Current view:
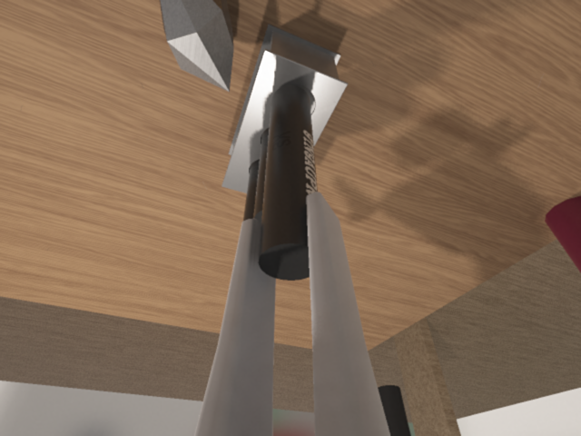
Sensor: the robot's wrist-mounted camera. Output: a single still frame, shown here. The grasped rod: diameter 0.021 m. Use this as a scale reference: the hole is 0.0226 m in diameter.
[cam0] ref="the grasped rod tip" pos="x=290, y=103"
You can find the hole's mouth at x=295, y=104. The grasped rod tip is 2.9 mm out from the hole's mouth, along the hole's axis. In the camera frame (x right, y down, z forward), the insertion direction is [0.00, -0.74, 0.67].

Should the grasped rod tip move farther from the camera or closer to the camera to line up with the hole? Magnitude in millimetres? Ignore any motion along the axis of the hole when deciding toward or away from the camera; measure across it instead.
farther, 2.0 mm
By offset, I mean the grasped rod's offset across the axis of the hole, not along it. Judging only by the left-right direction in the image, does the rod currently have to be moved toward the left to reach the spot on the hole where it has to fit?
No
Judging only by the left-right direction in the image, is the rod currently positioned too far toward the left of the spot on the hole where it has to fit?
Yes
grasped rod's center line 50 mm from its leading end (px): x=290, y=162
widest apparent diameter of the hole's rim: 41 px
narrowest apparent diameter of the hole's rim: 38 px
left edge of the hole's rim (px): x=274, y=104
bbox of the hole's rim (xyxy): [274, 84, 315, 123]
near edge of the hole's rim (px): x=295, y=84
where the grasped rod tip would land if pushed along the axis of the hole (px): x=290, y=101
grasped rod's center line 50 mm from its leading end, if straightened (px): x=290, y=161
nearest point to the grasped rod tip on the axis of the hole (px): x=295, y=107
